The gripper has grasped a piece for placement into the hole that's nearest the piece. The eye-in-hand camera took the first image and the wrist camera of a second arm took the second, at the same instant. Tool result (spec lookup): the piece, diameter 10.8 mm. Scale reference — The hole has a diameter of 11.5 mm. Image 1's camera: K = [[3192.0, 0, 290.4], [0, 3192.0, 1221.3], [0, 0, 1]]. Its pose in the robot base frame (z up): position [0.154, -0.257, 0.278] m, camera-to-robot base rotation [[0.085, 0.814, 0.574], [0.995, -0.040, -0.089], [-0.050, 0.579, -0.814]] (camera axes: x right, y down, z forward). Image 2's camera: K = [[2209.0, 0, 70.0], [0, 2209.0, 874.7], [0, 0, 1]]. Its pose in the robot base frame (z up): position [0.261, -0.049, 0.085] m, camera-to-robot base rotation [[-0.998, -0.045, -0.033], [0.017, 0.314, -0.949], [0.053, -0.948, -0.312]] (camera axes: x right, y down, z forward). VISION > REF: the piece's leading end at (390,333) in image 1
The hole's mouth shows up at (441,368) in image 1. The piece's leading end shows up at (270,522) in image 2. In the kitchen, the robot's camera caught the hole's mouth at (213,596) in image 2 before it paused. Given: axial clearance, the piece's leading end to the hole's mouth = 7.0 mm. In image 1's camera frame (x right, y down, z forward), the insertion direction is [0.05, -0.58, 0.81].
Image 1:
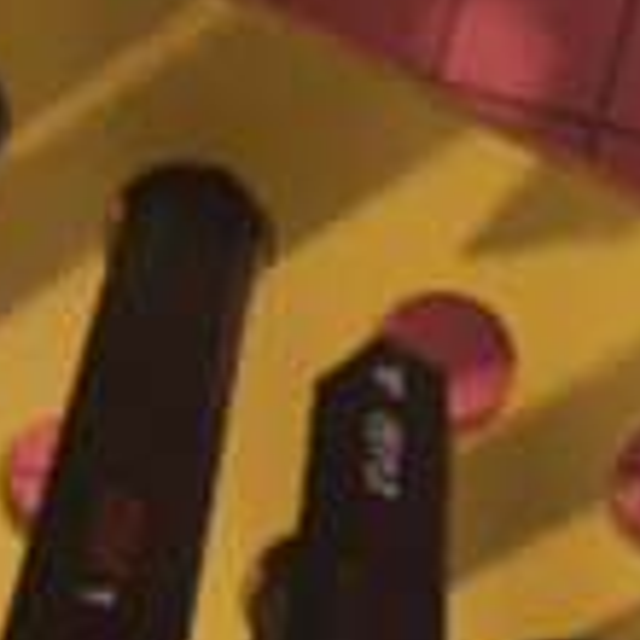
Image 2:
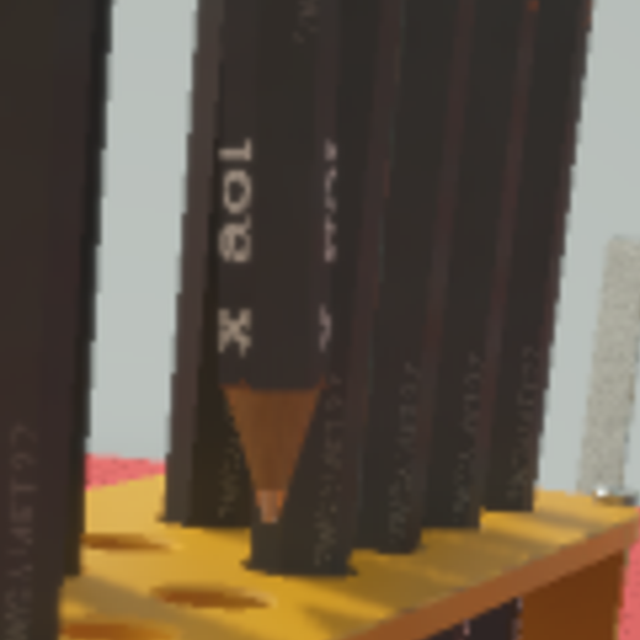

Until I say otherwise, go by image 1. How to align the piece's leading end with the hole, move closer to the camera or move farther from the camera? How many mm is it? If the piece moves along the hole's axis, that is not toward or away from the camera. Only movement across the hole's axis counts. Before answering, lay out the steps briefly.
Image 1: leading end at (390,333), hole at (441,368)
Image 2: leading end at (270,522), hole at (213,596)
Let g be the gap along the axis, d the offset away from image 1's camera, and s the offset to the right in image 1
s ≈ -4.0 mm
In image 1 it looks -2.3 mm out along the axis: 0.35 g + 0.94 d + 0.02 s = -2.3
In image 2 it looks 7.6 mm out along the axis: 0.98 g - 0.19 s = 7.6
Solving: g = 7.0 mm, d = -5.0 mm
Answer: Farther, 5.0 mm

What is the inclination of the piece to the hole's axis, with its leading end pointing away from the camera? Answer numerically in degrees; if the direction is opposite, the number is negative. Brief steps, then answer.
If it were straight, the piece would be seen about 20° from end-on
It's seen about 23° from end-on
Its tail end leans 23 - 20 = 3° farther from the camera, so its leading end points closer to the camera
Answer: -3

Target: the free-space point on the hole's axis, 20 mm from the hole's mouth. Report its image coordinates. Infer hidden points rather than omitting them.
(438,470)

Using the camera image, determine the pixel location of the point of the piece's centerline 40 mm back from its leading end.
(370,594)

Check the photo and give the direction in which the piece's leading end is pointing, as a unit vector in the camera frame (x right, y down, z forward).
[0.05, -0.63, 0.78]

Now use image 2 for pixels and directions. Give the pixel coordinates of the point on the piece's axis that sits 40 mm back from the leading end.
(279,95)

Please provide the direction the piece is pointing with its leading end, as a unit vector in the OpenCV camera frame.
[0.01, 0.95, 0.30]

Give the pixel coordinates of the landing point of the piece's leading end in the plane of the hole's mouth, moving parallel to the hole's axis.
(264,592)

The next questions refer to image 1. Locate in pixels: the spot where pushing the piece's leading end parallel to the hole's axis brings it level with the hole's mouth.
(392,300)

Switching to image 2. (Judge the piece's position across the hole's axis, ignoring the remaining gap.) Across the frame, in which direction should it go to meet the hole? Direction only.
left
